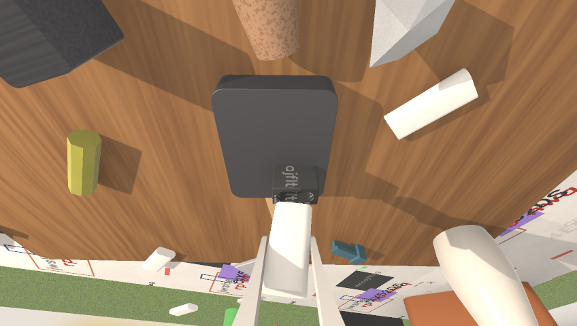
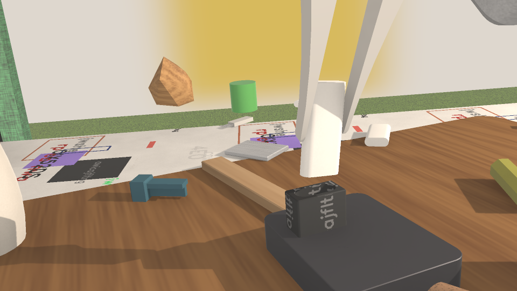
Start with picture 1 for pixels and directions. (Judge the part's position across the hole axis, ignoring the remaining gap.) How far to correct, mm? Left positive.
-0.9 mm

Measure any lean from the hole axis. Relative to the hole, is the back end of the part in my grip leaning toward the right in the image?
No

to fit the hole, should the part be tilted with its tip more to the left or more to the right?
left

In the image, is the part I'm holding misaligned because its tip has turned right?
Yes

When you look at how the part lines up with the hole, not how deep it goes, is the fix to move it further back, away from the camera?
Yes
